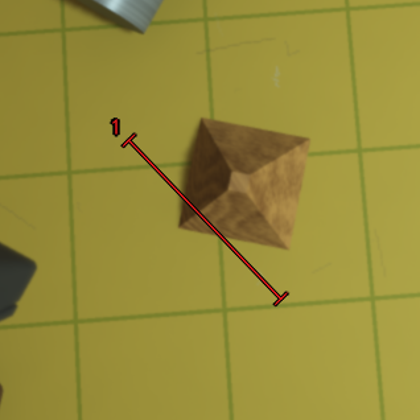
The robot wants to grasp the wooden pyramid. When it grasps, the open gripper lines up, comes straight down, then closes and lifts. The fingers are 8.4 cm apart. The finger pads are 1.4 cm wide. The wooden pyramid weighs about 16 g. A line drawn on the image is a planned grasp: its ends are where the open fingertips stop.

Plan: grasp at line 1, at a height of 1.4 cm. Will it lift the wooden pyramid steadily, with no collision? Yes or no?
No
